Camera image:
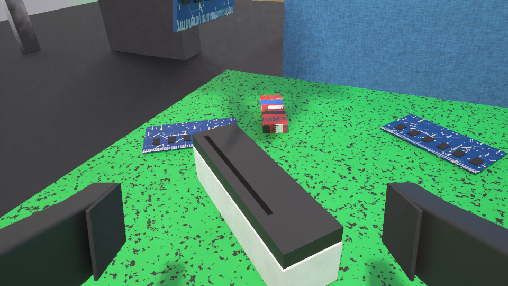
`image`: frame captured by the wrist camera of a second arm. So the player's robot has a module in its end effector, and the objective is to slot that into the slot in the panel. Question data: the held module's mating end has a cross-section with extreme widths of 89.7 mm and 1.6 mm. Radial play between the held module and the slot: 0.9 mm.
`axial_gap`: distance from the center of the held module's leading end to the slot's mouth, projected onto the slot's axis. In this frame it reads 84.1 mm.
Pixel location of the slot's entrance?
(232, 168)
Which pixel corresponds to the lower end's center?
(209, 20)
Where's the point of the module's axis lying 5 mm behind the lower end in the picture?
(210, 10)
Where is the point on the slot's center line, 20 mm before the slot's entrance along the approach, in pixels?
(230, 140)
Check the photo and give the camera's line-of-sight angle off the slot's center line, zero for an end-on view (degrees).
54.2°
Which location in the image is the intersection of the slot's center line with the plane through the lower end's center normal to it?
(221, 26)
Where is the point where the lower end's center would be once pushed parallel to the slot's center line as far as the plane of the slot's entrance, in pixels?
(222, 156)
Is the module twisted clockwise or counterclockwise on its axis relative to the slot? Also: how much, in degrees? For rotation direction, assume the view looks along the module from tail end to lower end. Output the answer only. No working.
Clockwise, 39.6°
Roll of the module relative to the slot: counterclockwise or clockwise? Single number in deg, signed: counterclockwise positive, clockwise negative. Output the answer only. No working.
-39.6
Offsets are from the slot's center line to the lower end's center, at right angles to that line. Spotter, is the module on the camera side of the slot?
No
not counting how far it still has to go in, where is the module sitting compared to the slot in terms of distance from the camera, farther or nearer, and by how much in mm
farther, 14.7 mm
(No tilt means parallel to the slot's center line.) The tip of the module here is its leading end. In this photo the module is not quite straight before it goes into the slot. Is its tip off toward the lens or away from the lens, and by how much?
Toward the lens, 3.6°
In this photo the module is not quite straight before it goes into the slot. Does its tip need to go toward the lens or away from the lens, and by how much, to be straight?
Away from the lens, 3.6°
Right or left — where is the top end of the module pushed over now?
It is pushed over to the right.
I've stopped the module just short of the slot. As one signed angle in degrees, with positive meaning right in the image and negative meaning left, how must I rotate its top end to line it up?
-8.3°
